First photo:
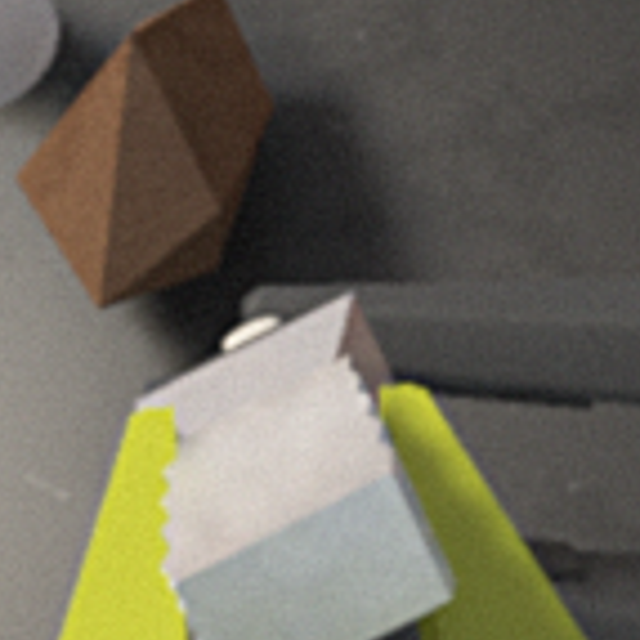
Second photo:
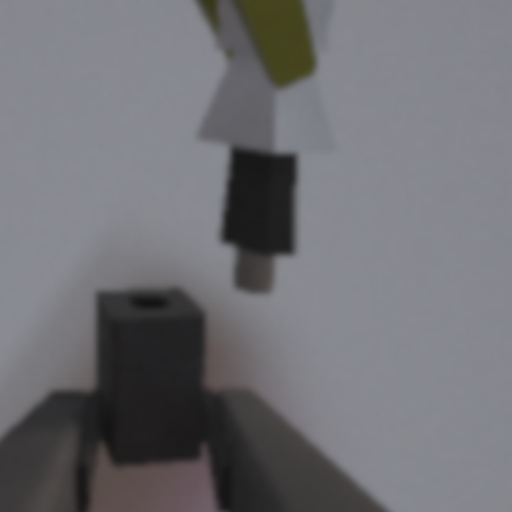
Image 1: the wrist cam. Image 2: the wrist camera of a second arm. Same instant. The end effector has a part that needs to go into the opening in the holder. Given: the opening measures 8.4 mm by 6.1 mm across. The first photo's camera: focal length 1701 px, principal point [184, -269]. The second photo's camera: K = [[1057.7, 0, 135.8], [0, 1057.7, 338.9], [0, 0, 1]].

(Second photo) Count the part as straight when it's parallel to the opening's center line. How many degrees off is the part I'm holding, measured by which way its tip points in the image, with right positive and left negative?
-2°
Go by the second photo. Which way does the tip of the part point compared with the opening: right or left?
Left
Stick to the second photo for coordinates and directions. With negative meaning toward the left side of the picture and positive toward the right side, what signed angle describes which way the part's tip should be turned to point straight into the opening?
+2°
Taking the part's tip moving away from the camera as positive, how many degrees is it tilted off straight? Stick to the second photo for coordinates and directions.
-2°
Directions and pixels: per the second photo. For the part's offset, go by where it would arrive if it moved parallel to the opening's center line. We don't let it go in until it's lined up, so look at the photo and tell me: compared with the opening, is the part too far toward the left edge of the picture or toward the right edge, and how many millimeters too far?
Toward the right edge, 16.1 mm
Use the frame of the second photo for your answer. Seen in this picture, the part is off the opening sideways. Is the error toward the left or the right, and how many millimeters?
Toward the right, 16.1 mm
